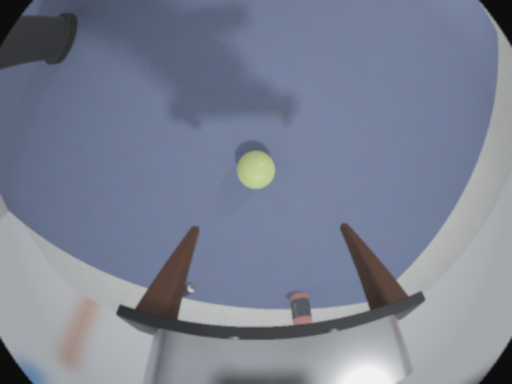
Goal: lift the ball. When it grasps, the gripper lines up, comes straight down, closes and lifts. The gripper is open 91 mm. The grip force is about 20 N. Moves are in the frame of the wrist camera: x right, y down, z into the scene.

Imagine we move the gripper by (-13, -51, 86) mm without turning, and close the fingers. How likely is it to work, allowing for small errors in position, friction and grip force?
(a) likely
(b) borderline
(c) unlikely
a

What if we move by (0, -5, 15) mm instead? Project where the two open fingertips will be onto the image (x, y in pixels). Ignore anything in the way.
(205, 217) and (332, 215)

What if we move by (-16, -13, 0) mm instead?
(176, 207) and (319, 206)
